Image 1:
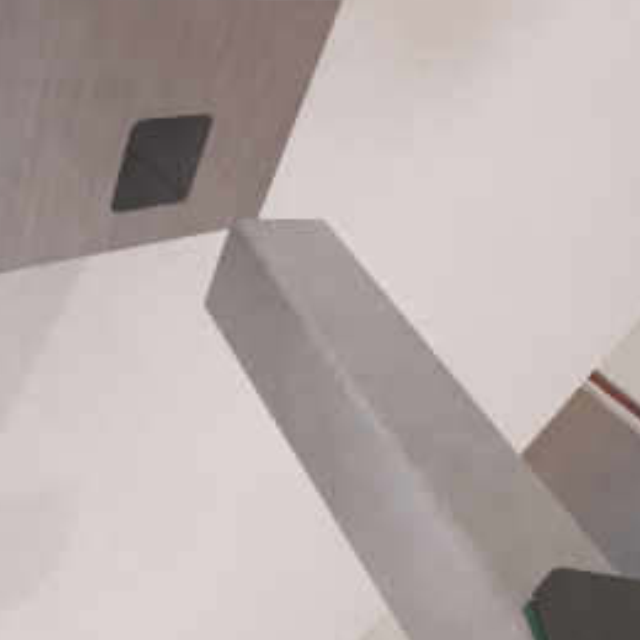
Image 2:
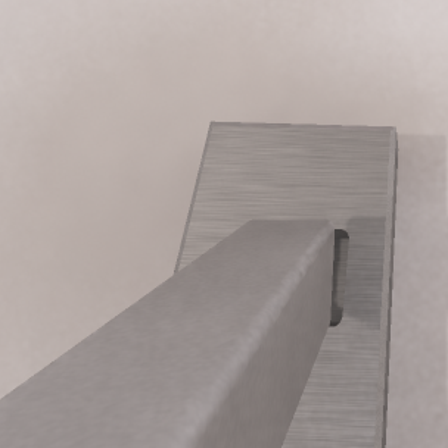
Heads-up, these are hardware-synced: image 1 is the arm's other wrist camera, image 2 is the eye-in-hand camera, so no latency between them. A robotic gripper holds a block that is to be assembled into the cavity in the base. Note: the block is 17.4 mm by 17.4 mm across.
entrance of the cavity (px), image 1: [161, 163]
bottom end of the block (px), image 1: [264, 263]
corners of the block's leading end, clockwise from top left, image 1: [231, 217], [328, 217], [292, 304], [200, 309]
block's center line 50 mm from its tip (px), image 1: [439, 509]
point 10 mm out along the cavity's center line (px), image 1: [196, 194]
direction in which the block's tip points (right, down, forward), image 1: [-0.37, -0.67, 0.65]
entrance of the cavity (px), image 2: [306, 274]
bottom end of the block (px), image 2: [286, 273]
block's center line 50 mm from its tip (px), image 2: [174, 420]
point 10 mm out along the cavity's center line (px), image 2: [299, 273]
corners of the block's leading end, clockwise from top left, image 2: [244, 219], [335, 219], [330, 331], [233, 331]
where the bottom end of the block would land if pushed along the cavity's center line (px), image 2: [309, 278]
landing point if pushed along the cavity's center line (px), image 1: [157, 168]
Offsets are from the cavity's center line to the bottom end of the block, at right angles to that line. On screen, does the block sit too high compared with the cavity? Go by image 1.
No
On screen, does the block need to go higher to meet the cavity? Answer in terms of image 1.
Yes
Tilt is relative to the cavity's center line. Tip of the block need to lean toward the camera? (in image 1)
Yes
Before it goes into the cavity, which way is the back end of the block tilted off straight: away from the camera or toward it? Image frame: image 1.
The back end is tilted 13° toward the camera.
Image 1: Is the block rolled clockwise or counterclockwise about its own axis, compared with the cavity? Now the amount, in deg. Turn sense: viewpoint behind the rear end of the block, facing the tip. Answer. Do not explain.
counterclockwise, 2 deg
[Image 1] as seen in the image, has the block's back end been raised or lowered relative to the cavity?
it's been lowered.
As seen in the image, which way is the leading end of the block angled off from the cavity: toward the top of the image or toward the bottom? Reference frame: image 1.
top
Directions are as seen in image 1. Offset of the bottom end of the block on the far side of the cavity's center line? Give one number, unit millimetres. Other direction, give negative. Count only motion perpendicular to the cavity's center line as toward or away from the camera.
0
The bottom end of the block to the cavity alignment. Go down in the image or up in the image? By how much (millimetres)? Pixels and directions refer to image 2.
up, 1 mm
